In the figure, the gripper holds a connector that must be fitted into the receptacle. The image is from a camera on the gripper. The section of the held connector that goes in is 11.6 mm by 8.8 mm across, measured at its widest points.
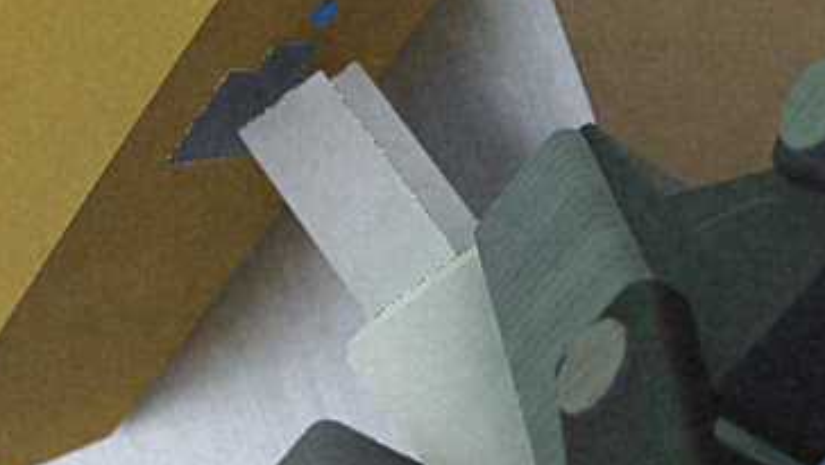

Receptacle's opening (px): (248,114)
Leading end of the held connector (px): (296,116)
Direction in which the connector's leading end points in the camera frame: [-0.58, -0.78, 0.24]
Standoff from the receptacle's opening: 1.2 mm
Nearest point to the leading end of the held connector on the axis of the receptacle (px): (261,126)
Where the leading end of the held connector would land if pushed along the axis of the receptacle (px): (284,104)
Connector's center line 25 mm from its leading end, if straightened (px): (567,373)
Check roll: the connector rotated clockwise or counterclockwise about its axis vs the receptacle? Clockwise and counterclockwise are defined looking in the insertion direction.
Clockwise
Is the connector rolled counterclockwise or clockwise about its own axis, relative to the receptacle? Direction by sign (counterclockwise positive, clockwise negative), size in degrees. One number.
-21
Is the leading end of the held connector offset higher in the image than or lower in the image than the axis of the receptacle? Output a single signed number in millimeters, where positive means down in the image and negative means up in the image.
-2.1
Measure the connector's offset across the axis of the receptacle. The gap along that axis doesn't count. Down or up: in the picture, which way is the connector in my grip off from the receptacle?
up
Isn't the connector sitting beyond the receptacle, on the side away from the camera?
Yes
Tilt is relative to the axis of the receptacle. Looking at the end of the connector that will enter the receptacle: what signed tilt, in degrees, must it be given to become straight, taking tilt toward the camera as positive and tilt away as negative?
-4°
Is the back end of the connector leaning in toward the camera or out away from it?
away
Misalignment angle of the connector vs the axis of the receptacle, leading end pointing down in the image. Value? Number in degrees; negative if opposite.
-10
